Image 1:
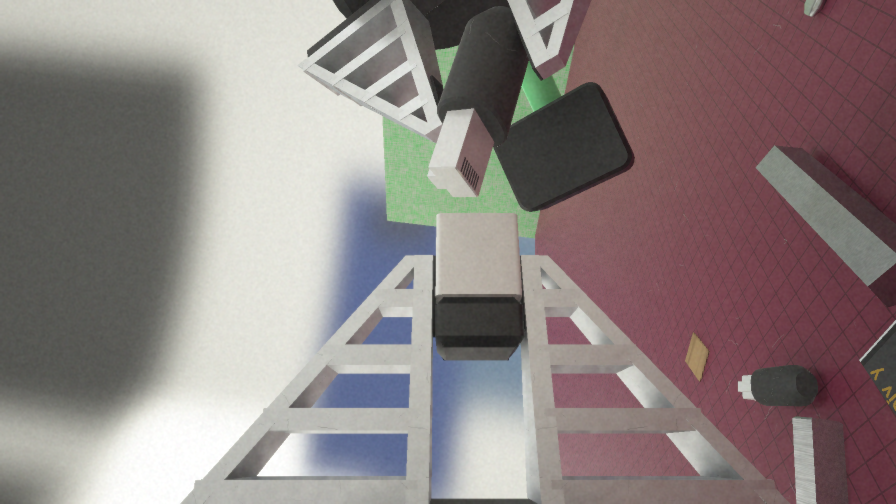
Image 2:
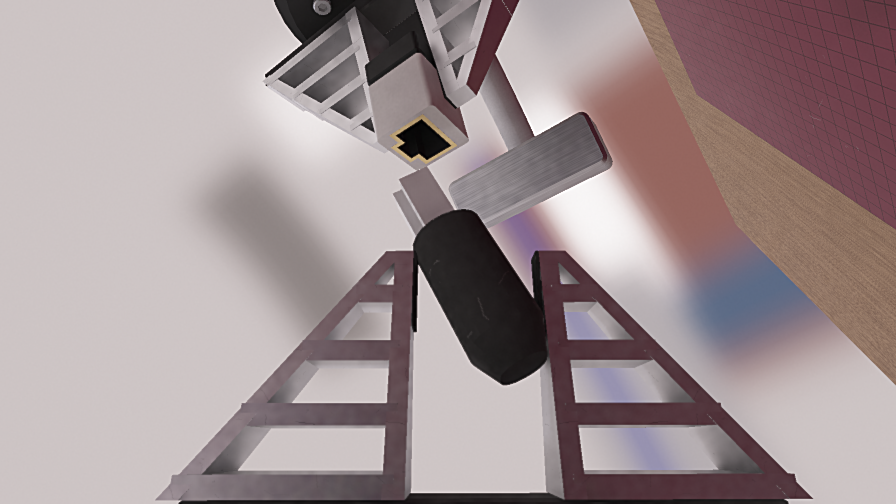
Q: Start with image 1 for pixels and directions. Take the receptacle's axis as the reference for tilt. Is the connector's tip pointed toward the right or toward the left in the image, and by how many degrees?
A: Toward the left, 16°
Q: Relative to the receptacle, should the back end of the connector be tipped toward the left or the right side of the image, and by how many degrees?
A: Toward the left side, 16 degrees
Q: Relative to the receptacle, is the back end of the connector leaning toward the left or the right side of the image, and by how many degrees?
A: Toward the right side, 16 degrees
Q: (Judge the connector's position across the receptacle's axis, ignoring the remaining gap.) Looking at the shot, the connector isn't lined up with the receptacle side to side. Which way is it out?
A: Left
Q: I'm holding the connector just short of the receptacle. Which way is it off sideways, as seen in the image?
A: Left.
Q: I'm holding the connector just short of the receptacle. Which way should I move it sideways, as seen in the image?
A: Right.
